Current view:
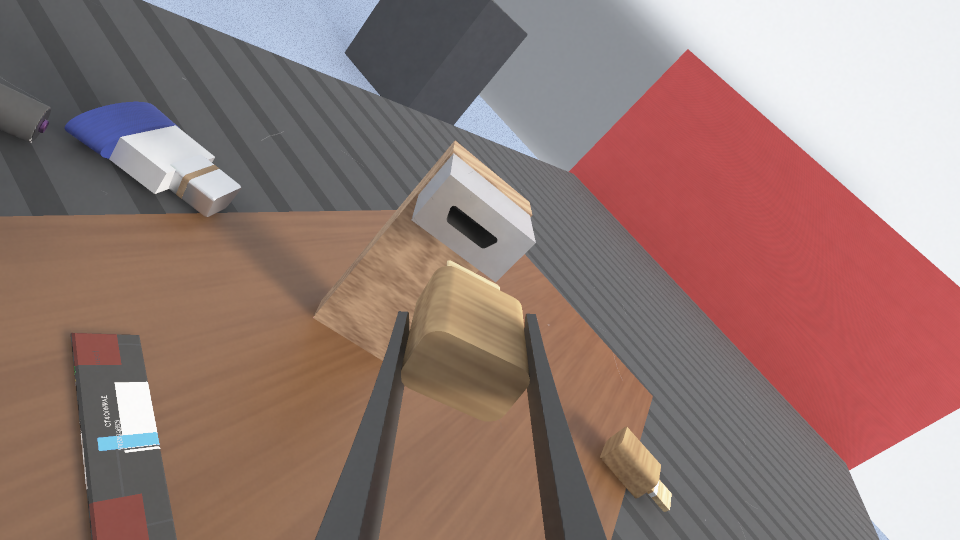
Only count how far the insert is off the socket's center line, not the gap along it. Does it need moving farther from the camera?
No.
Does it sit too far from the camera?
Yes.
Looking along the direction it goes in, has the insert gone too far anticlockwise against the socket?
Yes
